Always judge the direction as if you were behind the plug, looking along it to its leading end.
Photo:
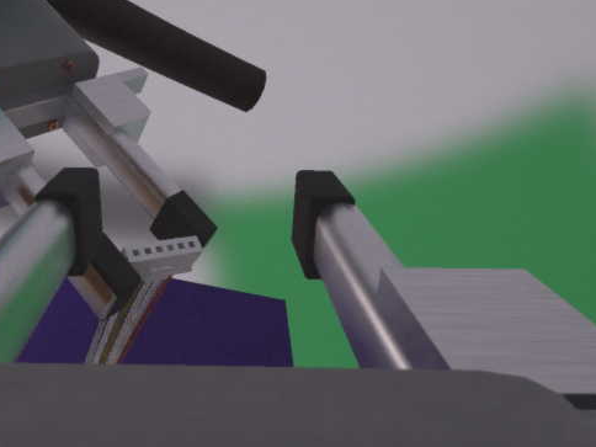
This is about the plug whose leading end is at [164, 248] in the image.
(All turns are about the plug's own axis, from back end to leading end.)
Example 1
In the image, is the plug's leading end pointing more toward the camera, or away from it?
Toward
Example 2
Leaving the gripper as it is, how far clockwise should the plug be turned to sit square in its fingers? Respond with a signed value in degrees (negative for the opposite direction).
22
